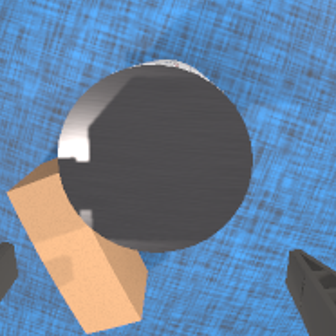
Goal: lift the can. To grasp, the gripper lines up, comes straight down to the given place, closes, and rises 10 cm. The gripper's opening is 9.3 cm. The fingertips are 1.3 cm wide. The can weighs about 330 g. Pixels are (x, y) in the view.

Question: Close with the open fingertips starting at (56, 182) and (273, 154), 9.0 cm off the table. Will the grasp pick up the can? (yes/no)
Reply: yes
